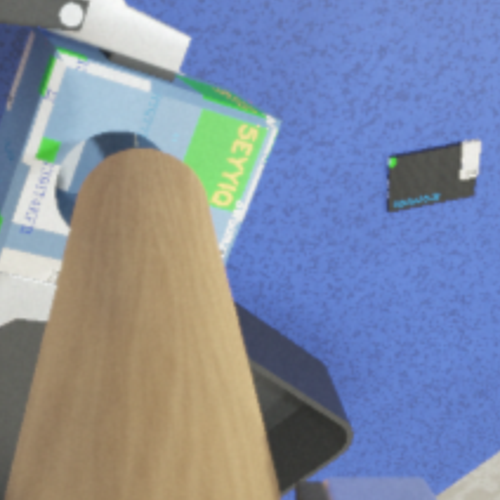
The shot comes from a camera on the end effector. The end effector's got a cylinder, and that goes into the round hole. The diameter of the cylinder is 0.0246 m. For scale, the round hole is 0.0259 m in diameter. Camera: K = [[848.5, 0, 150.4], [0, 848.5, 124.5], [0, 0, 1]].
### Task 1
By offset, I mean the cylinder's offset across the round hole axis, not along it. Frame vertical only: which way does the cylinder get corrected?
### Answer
Toward the bottom
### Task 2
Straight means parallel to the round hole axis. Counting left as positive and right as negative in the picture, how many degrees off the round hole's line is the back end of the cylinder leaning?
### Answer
15.1°
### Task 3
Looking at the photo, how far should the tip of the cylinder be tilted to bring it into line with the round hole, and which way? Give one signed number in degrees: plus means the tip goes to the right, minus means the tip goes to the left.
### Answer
-15.1°
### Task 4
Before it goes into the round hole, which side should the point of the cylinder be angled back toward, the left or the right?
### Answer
It should be angled back toward the left.
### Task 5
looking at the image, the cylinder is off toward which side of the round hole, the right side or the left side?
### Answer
the left side
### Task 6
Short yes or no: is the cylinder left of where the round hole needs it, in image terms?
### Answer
Yes
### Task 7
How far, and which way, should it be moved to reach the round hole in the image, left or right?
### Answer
1.0 mm right
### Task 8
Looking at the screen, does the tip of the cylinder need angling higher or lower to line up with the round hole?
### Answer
Higher
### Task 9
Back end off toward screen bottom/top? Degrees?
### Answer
Toward screen top, 3.0°
